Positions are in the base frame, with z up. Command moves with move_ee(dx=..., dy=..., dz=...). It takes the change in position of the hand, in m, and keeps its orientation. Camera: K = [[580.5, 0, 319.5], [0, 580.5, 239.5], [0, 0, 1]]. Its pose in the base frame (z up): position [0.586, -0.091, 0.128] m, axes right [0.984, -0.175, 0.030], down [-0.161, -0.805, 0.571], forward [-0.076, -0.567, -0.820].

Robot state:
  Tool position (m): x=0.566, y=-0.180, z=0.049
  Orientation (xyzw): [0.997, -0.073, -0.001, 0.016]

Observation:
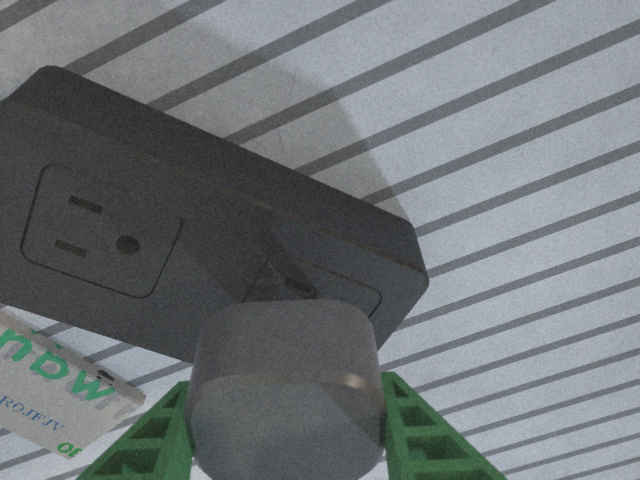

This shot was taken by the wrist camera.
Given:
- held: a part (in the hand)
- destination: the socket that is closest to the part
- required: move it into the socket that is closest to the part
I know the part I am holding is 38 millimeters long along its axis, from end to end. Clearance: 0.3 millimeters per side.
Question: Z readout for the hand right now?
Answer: 0.049 m

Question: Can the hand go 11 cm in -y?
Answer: move_ee(dx=0.000, dy=-0.110, dz=0.000)
